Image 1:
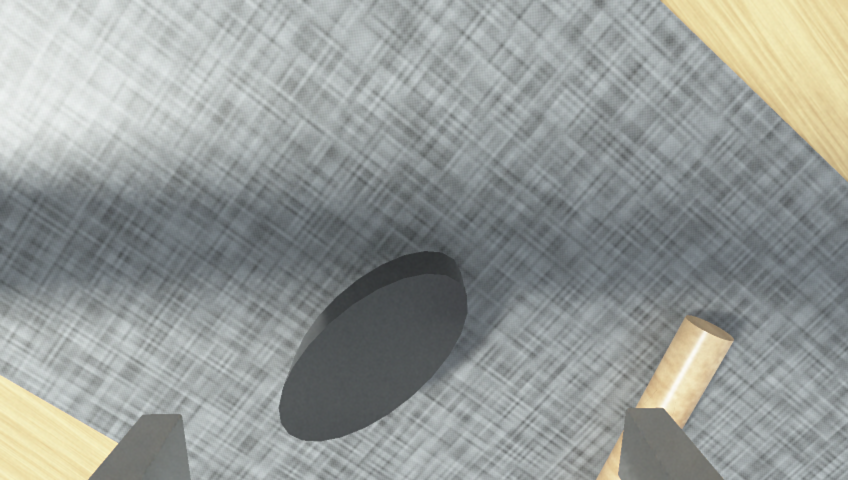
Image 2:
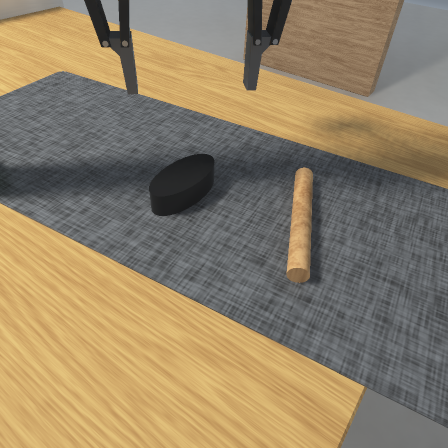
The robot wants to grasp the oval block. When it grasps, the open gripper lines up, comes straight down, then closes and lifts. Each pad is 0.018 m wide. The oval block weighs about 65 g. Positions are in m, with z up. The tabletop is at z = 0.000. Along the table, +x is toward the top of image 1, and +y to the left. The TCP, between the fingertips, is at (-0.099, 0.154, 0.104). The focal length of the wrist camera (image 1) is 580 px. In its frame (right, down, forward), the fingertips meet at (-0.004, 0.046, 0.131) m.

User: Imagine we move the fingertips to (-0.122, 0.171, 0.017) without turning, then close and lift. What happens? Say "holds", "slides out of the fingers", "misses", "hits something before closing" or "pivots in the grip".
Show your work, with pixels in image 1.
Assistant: Open fingertips: (231, 353) and (490, 350)
Their height above the table: 0.017 m
Way in: clear.
The fingers overlap it by 0.009 m from their tips.
Width at the pads: 0.060 m
Once gripped, the pads press on it about 10° from head-on.
Weight: about 65 g
Center of mass: (372, 345), 0.000 m horizontally from the middle of where it's gripped
The pads can hold that.
Answer: holds
